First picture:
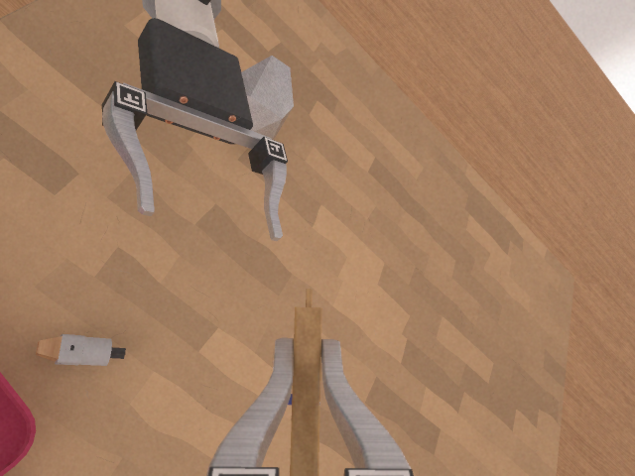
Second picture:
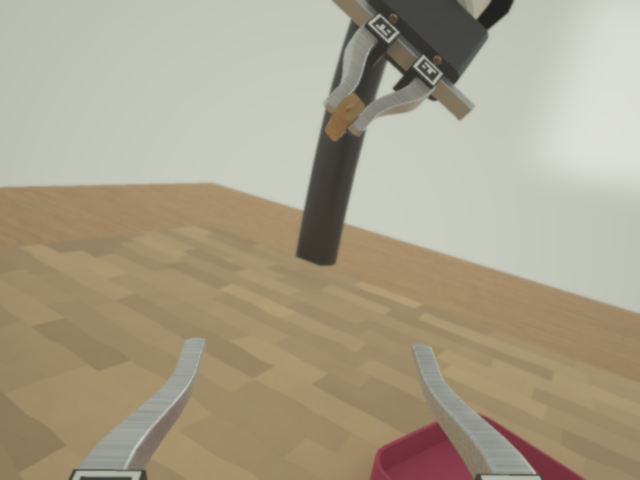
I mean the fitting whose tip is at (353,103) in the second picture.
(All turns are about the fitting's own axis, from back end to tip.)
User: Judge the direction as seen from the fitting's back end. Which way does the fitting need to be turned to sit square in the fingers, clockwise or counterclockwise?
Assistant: clockwise
